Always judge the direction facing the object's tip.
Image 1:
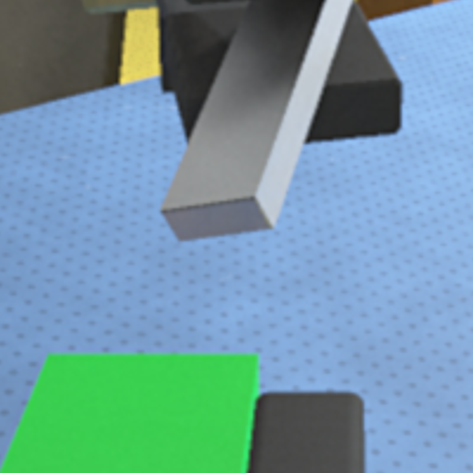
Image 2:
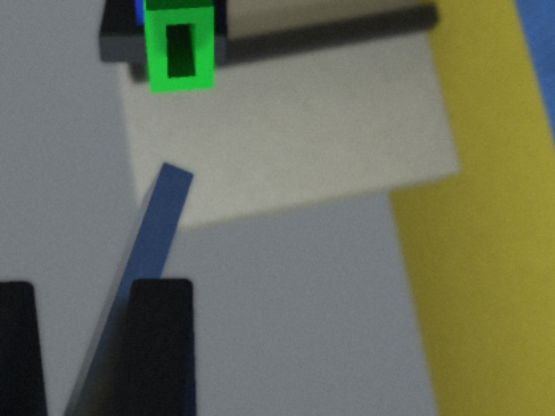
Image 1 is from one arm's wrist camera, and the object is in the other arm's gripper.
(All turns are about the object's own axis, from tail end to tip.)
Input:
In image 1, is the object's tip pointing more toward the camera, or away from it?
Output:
Toward
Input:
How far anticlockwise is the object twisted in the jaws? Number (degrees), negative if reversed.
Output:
20
